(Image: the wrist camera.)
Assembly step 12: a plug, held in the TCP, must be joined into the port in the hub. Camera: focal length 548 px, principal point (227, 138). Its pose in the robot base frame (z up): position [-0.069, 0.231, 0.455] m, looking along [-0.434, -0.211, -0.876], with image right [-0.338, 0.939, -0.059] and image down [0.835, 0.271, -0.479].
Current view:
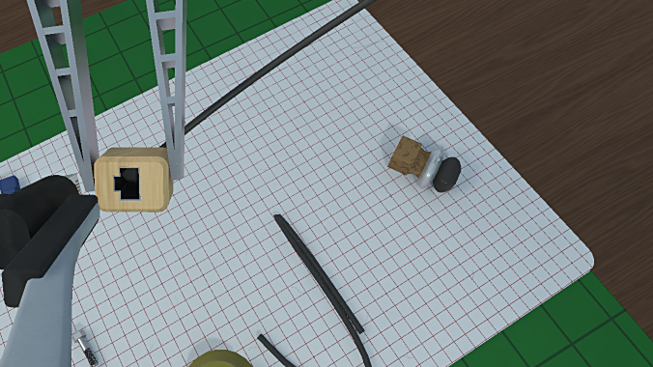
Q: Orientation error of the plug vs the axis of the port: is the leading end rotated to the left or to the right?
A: left

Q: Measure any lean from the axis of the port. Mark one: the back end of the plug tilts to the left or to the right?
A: right

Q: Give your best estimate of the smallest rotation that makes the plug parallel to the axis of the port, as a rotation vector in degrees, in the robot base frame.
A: [-1, 6, -1]

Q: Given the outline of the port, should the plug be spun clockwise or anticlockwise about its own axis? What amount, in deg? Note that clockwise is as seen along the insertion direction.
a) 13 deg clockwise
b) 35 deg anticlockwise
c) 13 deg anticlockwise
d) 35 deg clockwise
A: a

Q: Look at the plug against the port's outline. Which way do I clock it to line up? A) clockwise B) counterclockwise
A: A

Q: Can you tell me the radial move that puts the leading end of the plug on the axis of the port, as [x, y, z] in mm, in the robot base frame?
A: [-0.4, 13.2, -4.1]

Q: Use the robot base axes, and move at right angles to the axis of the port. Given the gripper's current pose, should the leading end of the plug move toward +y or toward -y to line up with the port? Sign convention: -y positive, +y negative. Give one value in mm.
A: -13.2

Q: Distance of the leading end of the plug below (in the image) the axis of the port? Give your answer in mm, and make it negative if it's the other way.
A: -5.3

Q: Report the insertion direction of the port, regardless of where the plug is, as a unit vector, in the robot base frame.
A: [-0.58, -0.26, -0.77]

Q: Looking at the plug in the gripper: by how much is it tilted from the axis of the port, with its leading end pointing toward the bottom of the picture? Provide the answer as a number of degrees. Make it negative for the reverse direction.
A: +6
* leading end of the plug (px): (71, 193)
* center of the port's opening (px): (129, 183)
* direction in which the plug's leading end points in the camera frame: [-0.03, -0.08, 1.00]
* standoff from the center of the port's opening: 30.2 mm
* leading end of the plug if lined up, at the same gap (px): (112, 209)
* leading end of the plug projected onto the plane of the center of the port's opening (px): (94, 170)
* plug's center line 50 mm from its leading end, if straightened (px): (7, 255)
